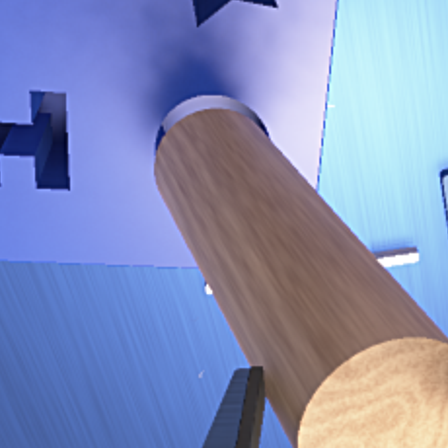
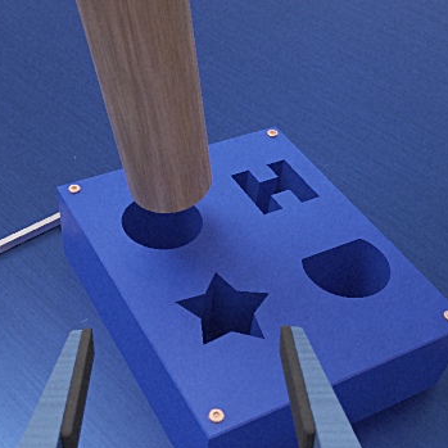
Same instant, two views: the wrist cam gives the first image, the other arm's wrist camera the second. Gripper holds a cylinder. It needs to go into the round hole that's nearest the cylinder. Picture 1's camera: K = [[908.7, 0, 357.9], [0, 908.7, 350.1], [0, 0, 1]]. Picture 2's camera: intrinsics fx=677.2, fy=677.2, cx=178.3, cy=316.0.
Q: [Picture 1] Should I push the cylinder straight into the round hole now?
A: No. Tilt the cylinder's tail end 13° to the left, pivoting on its tip. Move the cylinder 4.2 mm further from the camera. Then push it straight in.
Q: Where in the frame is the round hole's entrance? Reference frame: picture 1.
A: [214, 152]
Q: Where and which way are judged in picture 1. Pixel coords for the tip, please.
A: [214, 167]
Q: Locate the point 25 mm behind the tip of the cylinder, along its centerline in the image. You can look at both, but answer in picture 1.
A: [241, 206]
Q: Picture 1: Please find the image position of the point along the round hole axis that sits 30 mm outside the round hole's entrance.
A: [216, 196]
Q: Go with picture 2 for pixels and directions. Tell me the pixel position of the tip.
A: [170, 181]
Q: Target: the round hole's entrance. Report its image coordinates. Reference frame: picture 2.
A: [162, 220]
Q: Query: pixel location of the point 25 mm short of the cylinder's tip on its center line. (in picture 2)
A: [159, 126]
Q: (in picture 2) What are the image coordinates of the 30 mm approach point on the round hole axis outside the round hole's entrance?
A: [164, 156]
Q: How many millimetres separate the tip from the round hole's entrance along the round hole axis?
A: 22.2 mm
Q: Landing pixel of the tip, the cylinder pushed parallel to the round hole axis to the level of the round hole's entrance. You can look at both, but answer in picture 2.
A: [168, 227]
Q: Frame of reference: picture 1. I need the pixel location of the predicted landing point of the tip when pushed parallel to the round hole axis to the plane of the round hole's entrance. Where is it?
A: [212, 137]
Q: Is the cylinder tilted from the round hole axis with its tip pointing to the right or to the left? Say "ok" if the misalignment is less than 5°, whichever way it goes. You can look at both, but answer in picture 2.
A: Right
